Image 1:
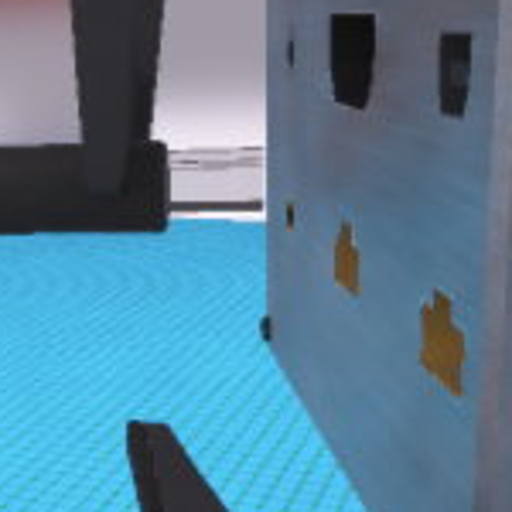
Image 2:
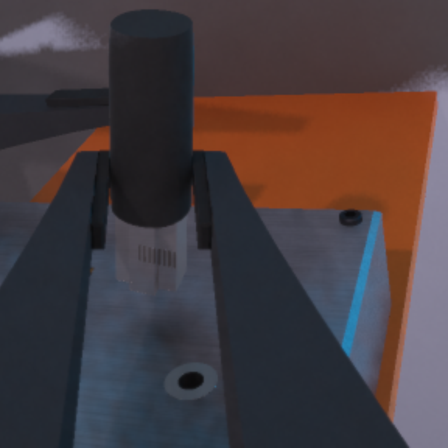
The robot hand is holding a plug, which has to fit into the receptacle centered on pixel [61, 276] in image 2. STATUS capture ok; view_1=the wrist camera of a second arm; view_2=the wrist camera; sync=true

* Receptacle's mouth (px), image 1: (346, 265)
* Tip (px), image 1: (264, 184)
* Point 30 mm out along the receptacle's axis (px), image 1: (119, 274)
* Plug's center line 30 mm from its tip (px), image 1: (72, 188)
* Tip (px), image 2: (151, 276)
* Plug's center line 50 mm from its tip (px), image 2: (151, 25)
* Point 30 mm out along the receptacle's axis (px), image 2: (30, 145)
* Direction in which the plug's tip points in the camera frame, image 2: [0.00, 0.93, 0.36]
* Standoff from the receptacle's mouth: 6.5 mm
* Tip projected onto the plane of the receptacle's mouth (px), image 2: (157, 305)
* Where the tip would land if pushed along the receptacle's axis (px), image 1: (307, 182)
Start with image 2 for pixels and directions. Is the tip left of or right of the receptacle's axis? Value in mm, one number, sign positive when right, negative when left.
17.2
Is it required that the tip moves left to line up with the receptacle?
Yes
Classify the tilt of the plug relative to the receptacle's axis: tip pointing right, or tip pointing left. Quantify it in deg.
Left, 9°
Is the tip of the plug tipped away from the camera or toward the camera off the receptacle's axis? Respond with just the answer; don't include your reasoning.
Away
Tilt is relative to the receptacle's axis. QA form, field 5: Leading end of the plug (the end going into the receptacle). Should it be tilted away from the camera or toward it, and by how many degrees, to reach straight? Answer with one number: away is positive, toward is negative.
-5°
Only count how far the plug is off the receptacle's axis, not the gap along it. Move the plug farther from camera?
Yes
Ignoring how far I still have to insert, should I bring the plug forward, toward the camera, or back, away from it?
I should bring it back.
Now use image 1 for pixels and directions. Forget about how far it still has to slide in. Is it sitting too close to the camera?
No
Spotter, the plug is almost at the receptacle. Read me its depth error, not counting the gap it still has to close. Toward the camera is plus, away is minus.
-22.3 mm
